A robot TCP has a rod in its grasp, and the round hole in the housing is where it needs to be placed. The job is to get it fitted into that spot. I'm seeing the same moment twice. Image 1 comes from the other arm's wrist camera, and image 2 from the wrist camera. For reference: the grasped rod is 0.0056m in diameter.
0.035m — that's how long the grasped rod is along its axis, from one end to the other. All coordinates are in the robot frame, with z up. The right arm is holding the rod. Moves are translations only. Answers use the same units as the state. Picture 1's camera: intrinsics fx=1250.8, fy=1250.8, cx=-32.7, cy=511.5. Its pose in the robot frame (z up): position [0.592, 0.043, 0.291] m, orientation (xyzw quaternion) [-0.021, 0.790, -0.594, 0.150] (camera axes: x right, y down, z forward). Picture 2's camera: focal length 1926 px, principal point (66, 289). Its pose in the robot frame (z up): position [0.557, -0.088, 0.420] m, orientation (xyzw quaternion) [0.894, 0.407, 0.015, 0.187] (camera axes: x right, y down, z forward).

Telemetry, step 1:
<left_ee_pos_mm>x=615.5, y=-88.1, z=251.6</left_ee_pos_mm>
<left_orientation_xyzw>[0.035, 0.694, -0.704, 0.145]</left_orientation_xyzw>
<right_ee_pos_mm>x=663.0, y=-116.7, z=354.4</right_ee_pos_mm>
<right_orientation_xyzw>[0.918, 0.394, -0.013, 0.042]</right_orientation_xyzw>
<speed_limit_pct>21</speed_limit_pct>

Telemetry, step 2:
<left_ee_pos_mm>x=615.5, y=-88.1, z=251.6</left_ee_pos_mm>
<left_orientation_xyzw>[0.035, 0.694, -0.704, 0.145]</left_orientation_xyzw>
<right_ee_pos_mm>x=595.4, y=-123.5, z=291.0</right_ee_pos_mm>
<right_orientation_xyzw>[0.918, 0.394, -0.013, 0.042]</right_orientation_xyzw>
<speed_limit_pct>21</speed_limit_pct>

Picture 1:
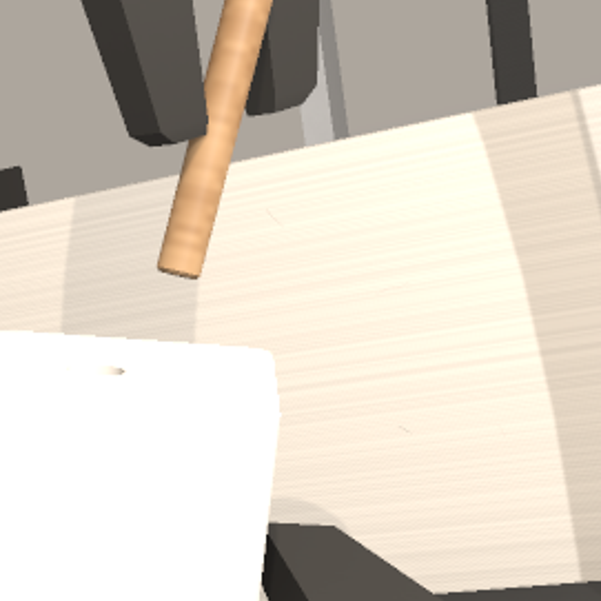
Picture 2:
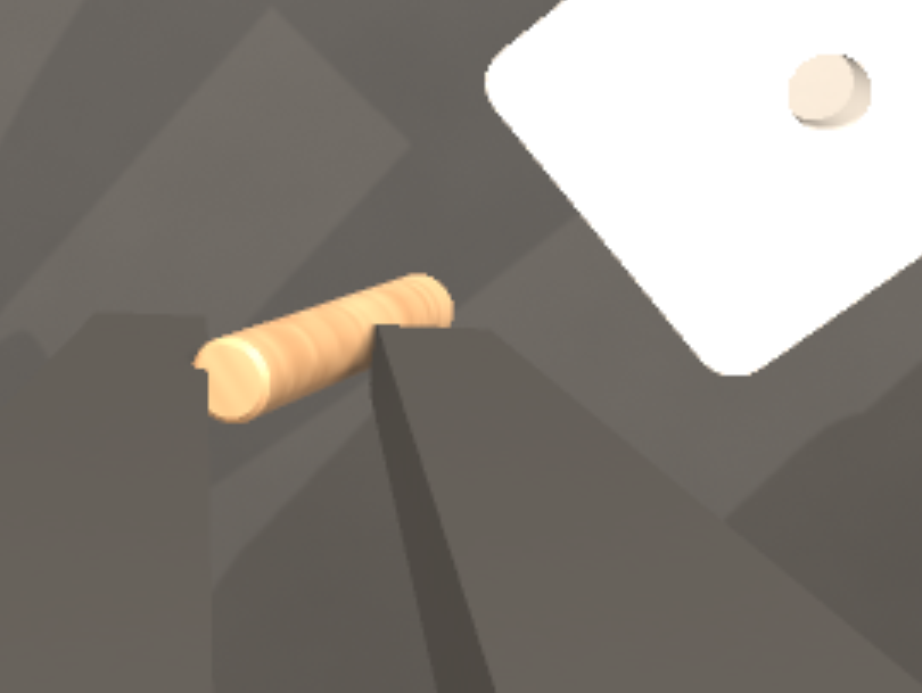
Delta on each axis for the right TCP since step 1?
x=-67.6, y=-6.8, z=-63.4
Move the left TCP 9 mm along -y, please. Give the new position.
x=615.5, y=-97.1, z=251.6
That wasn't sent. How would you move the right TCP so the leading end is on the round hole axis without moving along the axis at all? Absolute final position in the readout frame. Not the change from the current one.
x=601.1, y=-89.7, z=292.5
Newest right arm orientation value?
[0.918, 0.394, -0.013, 0.042]
